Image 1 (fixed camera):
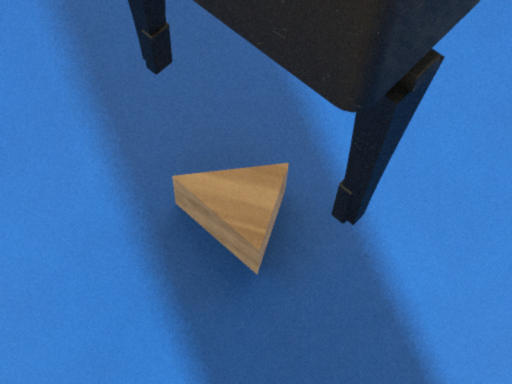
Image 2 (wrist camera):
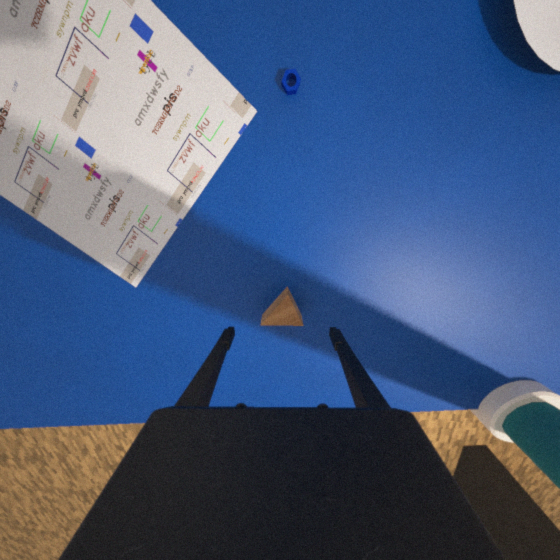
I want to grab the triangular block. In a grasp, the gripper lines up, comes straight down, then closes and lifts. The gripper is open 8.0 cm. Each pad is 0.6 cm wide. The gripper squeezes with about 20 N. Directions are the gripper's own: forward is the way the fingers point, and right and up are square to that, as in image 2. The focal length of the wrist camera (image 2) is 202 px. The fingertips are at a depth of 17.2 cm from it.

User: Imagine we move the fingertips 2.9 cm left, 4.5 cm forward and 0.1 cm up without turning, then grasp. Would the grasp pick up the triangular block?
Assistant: No
